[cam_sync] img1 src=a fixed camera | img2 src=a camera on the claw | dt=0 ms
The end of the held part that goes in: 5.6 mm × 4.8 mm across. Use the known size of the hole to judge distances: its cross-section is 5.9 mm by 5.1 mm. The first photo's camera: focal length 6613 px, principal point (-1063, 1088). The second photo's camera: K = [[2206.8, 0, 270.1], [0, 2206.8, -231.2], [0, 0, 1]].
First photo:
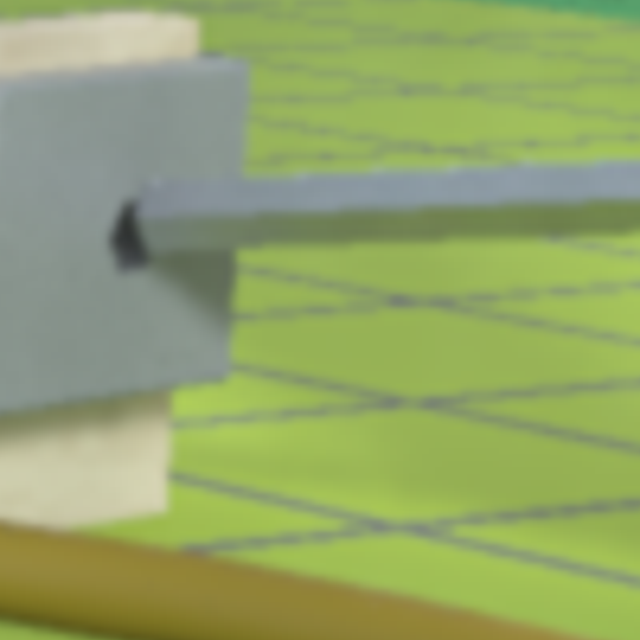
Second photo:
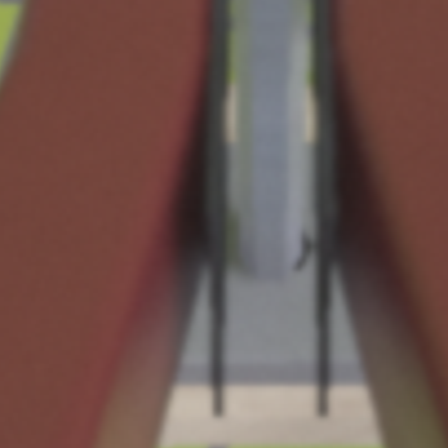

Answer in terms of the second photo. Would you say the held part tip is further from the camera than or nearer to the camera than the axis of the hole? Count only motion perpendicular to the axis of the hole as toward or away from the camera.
nearer
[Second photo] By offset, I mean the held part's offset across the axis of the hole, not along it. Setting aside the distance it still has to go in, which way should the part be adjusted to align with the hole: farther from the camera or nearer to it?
Farther
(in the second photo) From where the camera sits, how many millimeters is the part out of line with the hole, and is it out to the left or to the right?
0.9 mm, to the left
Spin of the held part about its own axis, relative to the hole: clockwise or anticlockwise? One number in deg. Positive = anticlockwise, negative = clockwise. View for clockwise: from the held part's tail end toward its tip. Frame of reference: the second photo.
-2.2
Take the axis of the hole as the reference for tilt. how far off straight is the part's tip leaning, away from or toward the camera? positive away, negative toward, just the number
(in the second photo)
+8.7°
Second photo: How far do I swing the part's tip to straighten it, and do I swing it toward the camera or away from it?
8.7°, toward the camera
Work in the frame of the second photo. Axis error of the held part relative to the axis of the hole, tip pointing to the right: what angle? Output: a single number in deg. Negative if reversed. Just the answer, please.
3.5
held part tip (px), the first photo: (153, 216)
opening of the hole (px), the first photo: (134, 236)
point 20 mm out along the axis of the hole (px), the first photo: (374, 269)
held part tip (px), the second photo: (270, 256)
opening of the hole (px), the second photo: (282, 246)
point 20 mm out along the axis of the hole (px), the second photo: (303, 130)
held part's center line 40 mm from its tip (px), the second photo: (270, 66)
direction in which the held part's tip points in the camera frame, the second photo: [0.00, 0.55, 0.84]
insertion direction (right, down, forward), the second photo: [-0.09, 0.65, 0.75]
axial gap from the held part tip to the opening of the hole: 0.5 mm
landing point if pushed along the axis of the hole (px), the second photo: (270, 259)
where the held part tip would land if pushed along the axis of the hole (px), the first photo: (146, 215)
